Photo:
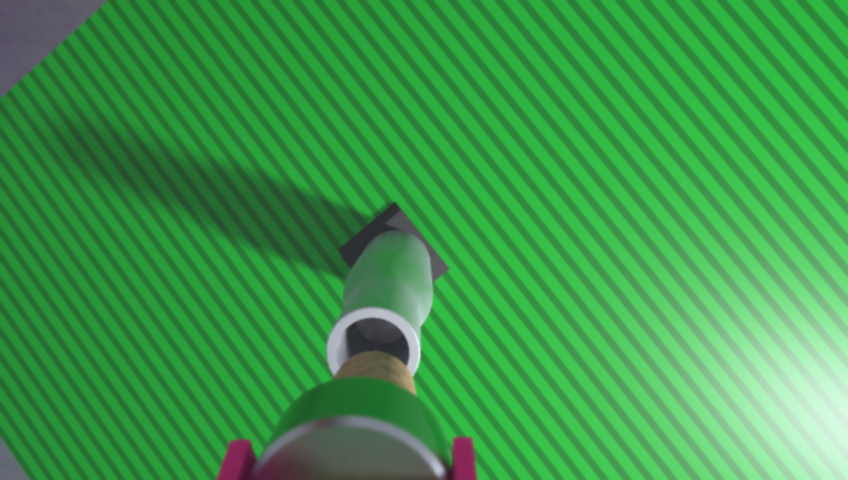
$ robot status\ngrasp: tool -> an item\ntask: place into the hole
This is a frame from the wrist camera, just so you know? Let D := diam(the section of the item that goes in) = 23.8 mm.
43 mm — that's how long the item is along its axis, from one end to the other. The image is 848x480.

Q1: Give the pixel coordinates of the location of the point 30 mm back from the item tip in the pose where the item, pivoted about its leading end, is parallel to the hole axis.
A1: [357, 465]
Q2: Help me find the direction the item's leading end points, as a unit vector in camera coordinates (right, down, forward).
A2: [-0.01, -0.16, 0.99]
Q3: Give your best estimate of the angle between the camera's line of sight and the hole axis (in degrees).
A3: 22°
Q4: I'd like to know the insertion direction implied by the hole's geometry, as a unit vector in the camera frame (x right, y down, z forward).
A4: [-0.01, -0.15, 0.99]
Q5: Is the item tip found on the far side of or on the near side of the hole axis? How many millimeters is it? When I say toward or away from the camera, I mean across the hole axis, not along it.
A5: Near side, 9 mm
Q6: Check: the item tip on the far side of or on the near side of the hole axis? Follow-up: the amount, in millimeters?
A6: Near side, 9 mm
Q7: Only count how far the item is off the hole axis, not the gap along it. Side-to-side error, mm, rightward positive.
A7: 3 mm
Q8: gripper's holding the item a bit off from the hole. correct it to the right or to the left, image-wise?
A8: to the left
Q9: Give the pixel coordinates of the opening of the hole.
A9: [372, 352]
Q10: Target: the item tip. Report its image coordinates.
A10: [373, 389]
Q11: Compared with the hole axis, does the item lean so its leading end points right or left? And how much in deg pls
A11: 0°
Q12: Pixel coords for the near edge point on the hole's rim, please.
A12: [381, 318]
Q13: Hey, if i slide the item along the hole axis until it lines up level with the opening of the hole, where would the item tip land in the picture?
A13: [386, 330]
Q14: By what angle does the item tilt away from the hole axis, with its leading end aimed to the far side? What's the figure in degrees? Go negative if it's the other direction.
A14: -1
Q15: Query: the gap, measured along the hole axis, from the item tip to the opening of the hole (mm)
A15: 43 mm
